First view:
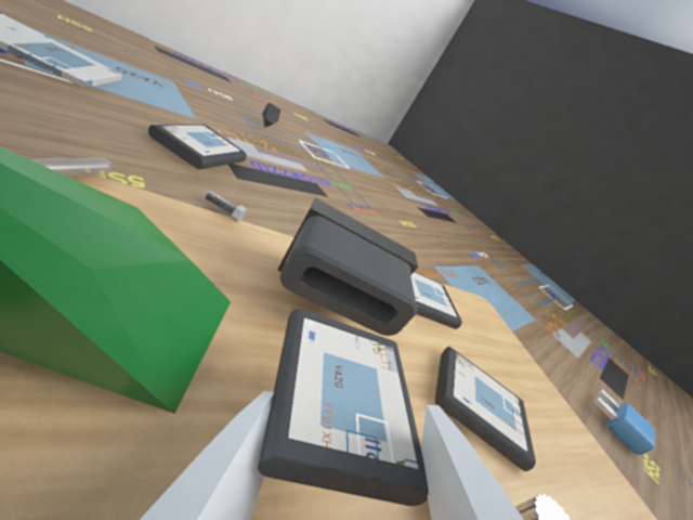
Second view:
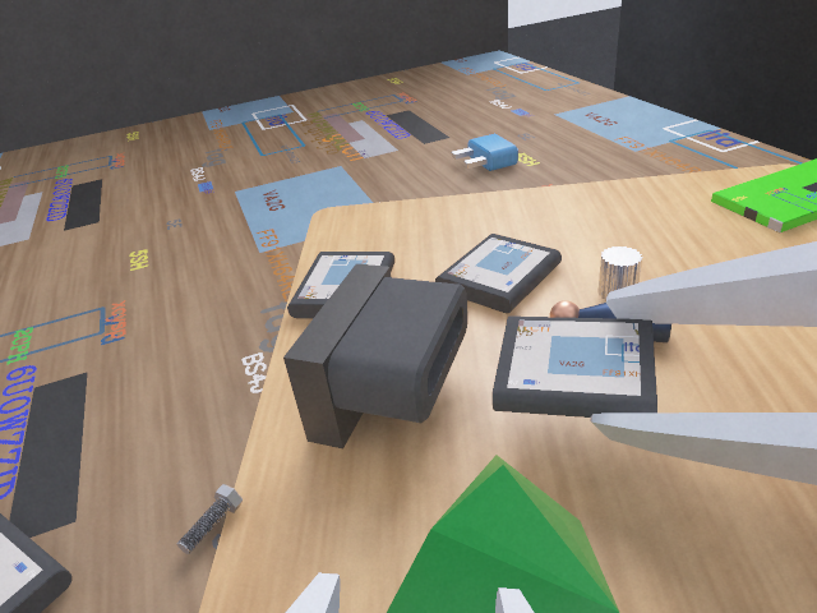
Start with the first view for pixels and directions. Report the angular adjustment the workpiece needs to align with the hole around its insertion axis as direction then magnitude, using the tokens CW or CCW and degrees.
CW 4
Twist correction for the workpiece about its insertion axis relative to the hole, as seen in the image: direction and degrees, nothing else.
clockwise 4°
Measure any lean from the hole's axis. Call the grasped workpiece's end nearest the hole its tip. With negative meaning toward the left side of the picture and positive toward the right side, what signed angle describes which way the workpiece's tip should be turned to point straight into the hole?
+5°
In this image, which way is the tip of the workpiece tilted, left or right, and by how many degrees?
Left, 5 degrees
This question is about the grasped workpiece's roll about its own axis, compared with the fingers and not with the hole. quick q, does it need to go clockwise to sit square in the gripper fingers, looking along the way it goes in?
no
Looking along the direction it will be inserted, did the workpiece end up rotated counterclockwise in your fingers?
No
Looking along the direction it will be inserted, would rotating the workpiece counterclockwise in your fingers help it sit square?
Yes
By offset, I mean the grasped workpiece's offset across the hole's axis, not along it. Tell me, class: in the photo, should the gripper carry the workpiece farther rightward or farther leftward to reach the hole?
It should carry it farther rightward.
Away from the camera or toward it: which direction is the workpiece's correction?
Toward the camera.
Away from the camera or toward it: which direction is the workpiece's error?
Away from the camera.
